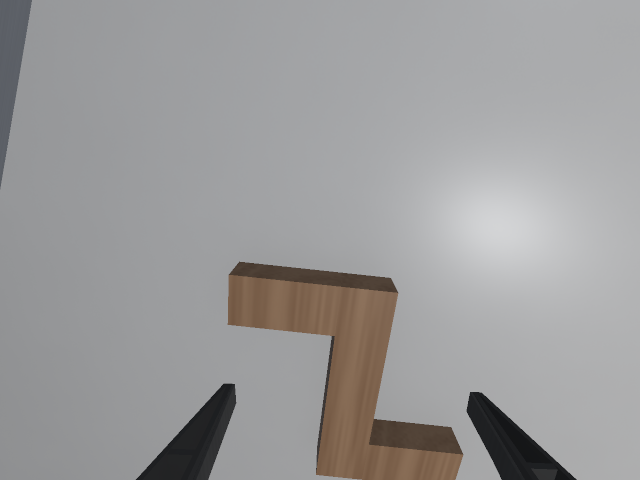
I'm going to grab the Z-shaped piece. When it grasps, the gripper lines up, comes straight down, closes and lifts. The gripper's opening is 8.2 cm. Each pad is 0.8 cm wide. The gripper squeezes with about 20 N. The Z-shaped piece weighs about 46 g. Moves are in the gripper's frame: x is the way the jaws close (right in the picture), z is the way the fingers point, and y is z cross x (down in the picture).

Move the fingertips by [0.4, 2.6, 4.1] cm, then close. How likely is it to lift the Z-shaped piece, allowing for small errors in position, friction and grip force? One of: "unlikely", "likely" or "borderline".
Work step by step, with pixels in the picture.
Open fingertips: [270, 373] and [431, 378]
Their height above the table: 0.3 cm
Way in: clear.
The fingers overlap it by 1.2 cm from their tips.
Width at the pads: 2.4 cm
Once gripped, the pads press on it about 5° from head-on.
Weight: about 46 g
Center of mass: [351, 381], 0.2 cm horizontally from the middle of where it's gripped
The pads can hold that.
Answer: likely
